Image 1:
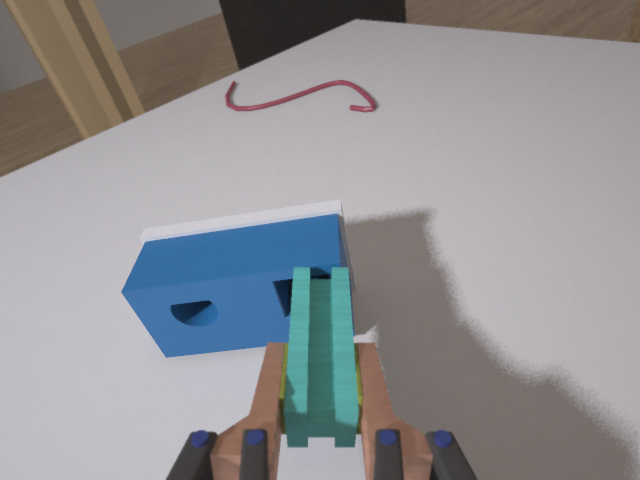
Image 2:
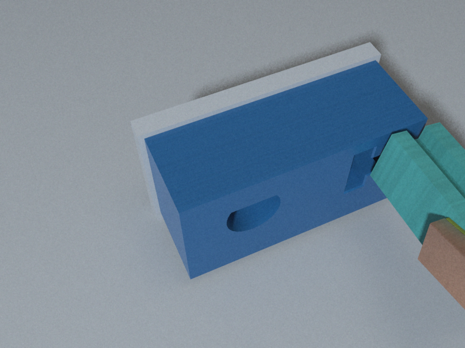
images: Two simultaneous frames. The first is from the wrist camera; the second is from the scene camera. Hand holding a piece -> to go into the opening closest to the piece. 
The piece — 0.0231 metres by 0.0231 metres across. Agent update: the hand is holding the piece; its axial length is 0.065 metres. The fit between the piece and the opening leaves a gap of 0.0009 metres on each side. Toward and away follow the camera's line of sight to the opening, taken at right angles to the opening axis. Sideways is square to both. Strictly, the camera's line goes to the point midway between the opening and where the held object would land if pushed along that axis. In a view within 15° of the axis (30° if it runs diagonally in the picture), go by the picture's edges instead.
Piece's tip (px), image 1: (320, 286)
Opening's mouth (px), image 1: (306, 297)
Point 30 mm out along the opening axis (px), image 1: (304, 351)
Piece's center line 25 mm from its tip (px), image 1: (321, 332)
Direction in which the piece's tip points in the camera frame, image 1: [0.00, -0.64, 0.77]
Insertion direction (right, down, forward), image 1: [0.00, -0.64, 0.77]
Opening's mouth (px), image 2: (376, 164)
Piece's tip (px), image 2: (404, 149)
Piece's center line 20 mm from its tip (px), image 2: (435, 187)
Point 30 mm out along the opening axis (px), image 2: (421, 223)
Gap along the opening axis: 0.0031 m
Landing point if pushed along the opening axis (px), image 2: (399, 143)
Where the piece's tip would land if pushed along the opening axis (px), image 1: (320, 281)
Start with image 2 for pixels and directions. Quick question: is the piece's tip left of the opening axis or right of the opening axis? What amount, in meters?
Right, 0.0119 m
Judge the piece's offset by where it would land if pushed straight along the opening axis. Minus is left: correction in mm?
-11.9 mm
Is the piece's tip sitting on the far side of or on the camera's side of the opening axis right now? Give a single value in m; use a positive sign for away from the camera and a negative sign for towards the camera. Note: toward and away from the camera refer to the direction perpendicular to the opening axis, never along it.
-0.0029
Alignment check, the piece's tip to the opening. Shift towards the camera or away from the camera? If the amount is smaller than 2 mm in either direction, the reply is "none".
Away
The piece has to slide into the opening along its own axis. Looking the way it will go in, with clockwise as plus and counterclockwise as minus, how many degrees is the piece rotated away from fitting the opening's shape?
+10.4°
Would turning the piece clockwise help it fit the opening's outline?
No.
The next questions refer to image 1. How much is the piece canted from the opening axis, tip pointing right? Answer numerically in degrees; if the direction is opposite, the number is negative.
0.0
